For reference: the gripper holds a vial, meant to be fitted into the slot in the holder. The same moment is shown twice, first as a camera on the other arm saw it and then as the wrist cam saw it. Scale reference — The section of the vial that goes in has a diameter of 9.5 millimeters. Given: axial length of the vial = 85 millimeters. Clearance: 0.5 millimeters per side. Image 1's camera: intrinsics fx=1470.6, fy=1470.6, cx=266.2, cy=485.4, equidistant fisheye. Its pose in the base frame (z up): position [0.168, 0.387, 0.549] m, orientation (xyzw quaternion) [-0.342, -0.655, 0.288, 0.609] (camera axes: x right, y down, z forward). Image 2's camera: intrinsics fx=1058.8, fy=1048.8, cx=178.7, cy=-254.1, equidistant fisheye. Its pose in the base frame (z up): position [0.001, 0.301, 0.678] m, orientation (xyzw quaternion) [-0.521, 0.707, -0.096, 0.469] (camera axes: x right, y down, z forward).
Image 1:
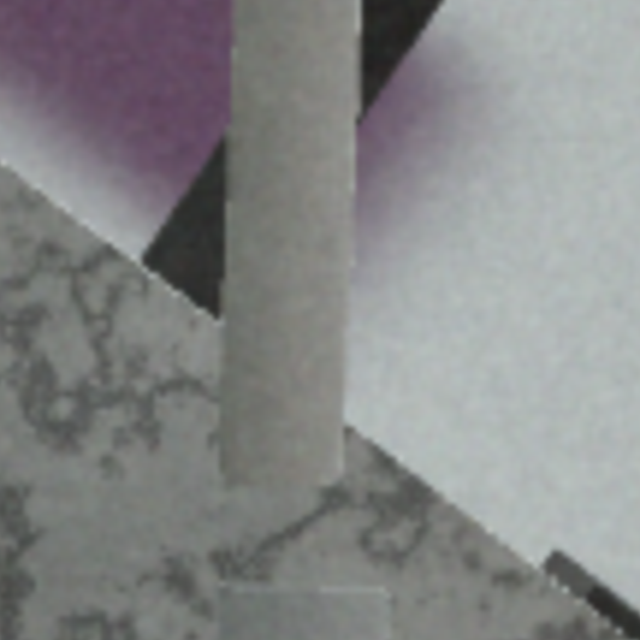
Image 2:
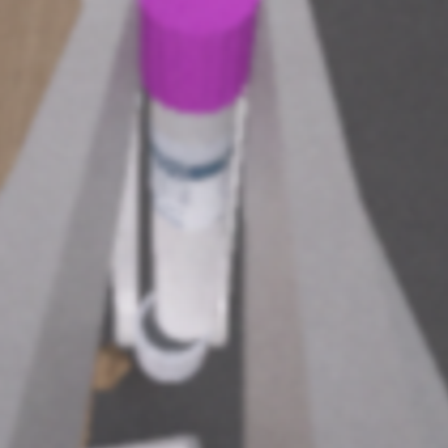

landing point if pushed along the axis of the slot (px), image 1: (275, 585)
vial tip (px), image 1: (279, 480)

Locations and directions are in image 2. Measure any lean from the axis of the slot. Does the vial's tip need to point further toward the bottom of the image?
No

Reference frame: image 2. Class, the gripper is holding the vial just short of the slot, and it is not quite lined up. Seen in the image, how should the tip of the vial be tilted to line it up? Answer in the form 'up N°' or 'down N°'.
up 13°
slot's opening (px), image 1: (302, 586)
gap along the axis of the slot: 8 mm
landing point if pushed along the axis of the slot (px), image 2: (185, 322)
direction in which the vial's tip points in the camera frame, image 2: [-0.01, 0.80, 0.61]
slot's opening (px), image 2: (172, 323)
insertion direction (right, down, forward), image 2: [-0.02, 0.64, 0.77]
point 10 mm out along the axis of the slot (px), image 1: (307, 455)
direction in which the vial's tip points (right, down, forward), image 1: [-0.04, 0.99, 0.15]
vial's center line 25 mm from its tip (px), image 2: (189, 252)
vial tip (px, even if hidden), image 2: (186, 315)
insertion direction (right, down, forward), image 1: [-0.04, 1.00, -0.08]
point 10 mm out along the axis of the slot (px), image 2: (173, 315)

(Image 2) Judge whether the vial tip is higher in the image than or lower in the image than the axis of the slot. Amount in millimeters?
0 mm

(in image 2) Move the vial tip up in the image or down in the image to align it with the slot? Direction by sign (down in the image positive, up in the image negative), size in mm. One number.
0
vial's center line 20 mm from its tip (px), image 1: (289, 216)
